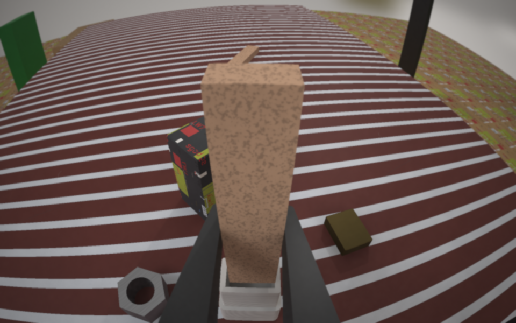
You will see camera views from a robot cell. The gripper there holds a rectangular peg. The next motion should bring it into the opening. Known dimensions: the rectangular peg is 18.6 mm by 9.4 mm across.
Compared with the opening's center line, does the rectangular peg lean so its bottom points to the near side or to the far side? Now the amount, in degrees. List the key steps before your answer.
If it were straight, the rectangular peg would be seen about 25° from end-on
It's seen about 24° from end-on
Its back end leans 25 - 24 = 1° to the near side, so its bottom points to the far side
Answer: Far side, 1°
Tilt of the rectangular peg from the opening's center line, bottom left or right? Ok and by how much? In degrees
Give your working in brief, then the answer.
Bottom at (252,272)
50 mm back along its center line: (252,196)
If it were straight, that would be at (254,194)
The difference has a component of 1.6 px left
At about 3.65 px/mm, that's 1.6 / 3.65 = 0.4 mm
Its back end leans asin(0.4 / 50) = 0° that way
Answer: 0°
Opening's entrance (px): (250,275)
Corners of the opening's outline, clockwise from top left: (227,262), (274,263), (274,288), (225,286)
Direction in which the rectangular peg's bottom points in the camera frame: [-0.01, 0.73, 0.68]
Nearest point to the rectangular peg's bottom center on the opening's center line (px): (250,270)
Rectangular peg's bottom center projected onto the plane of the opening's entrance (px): (252,277)
